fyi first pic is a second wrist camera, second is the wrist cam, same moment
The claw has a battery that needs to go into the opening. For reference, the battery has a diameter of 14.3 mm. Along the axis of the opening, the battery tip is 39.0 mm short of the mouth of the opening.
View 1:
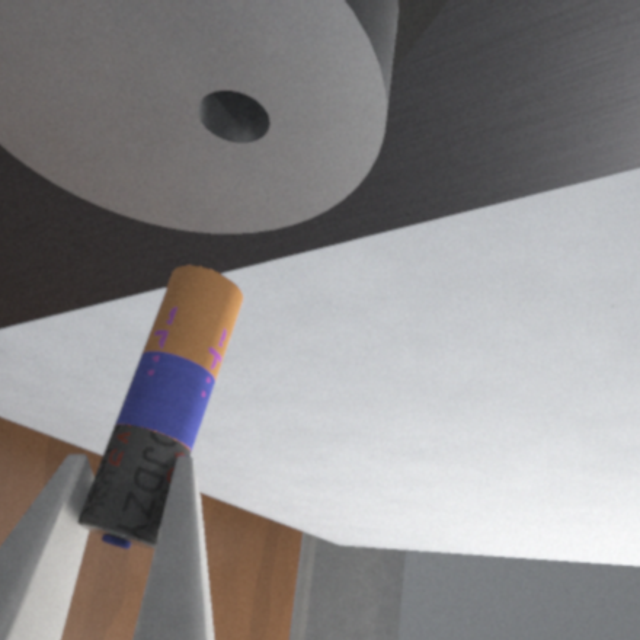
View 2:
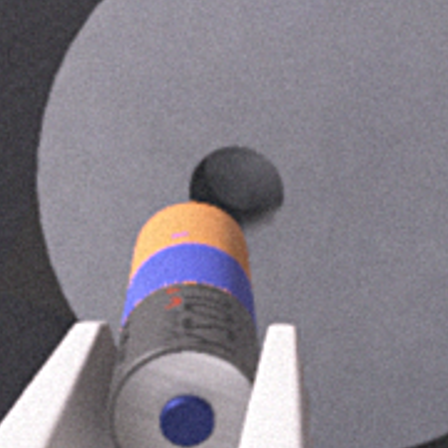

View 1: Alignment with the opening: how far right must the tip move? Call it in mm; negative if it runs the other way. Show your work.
Tip at [208, 285], opening at [234, 118]
Gap along the axis ≈ 39.0 mm
Pushed straight in, it lands at [240, 119]
Its miss has a component of 6.3 px right
Scale that way ≈ 4.87 px/mm
Offset = 6.3 / 4.87 = 1.3 mm
=> -1.3
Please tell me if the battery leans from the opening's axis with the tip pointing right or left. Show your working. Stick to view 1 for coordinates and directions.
Tip at [208, 285]
50 mm back along its center line: [117, 537]
If it were straight, that would be at [158, 547]
The difference has a component of 41.8 px left
At about 6.0 px/mm, that's 41.8 / 6.0 = 7.0 mm
Its rear end leans asin(7.0 / 50) = 8° that way, so its tip points right
=> Right
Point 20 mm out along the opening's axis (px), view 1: [218, 199]
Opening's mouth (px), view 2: [236, 192]
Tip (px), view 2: [192, 255]
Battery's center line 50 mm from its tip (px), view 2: [187, 417]
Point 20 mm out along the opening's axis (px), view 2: [220, 222]
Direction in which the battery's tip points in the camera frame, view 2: [-0.21, -0.30, 0.93]
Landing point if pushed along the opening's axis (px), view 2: [228, 190]
